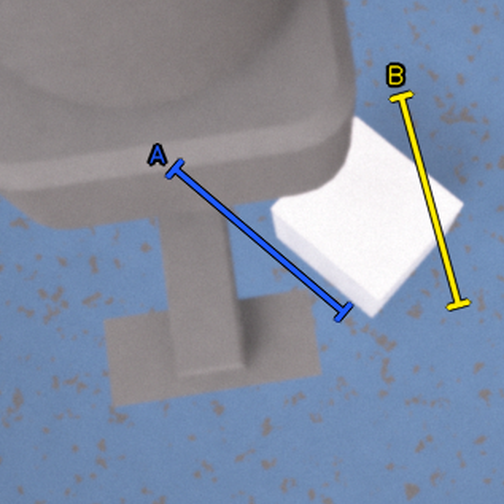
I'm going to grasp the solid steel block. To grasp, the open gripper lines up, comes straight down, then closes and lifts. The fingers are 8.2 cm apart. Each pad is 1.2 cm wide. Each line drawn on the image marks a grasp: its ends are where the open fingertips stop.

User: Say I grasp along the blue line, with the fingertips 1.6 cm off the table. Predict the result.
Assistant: A finger hits the solid steel block on the way in.
